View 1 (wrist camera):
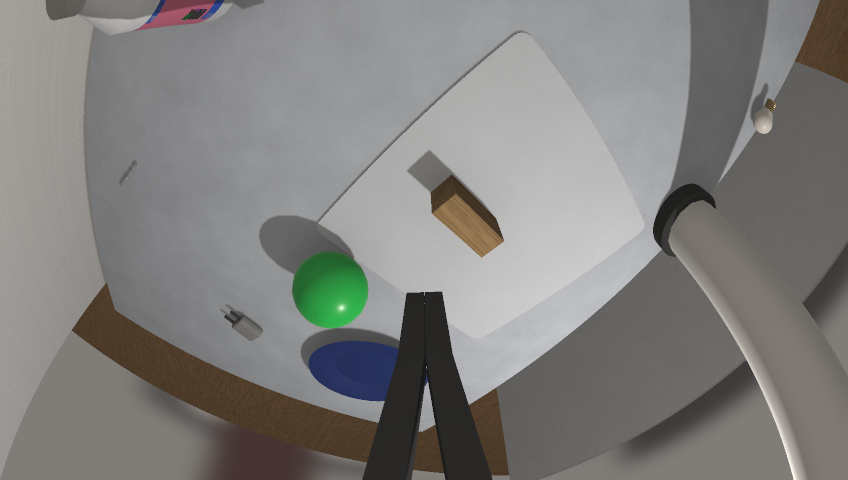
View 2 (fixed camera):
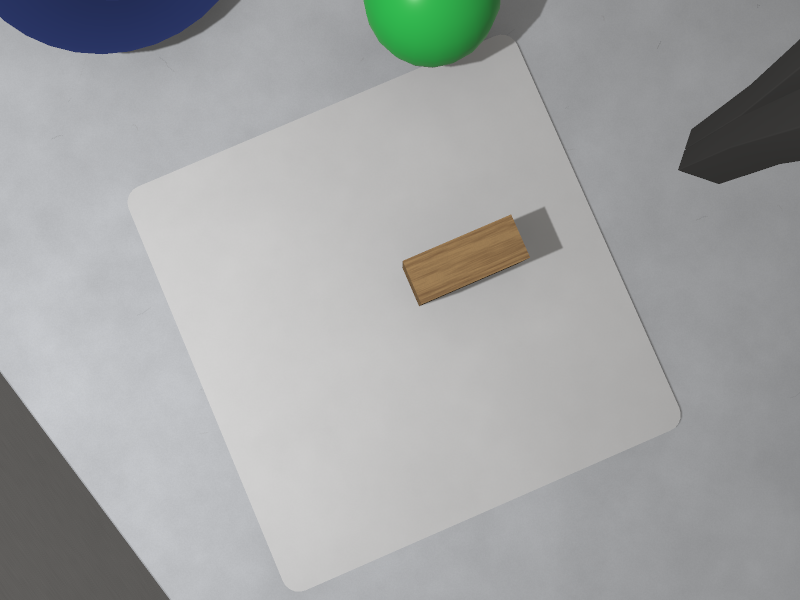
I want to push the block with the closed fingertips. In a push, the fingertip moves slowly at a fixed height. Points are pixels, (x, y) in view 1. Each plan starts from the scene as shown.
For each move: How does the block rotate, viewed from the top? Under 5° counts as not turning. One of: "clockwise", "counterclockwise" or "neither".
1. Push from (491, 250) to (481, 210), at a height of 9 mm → counterclockwise
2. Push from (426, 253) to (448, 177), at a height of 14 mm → clockwise
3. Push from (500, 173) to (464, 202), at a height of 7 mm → counterclockwise
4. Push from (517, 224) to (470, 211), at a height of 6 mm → clockwise
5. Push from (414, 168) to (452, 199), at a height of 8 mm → neither
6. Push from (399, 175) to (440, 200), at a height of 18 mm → neither
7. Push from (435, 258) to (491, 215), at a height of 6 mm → counterclockwise
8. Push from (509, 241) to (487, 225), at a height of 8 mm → neither
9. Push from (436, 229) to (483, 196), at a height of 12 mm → clockwise
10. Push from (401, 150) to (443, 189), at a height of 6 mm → neither
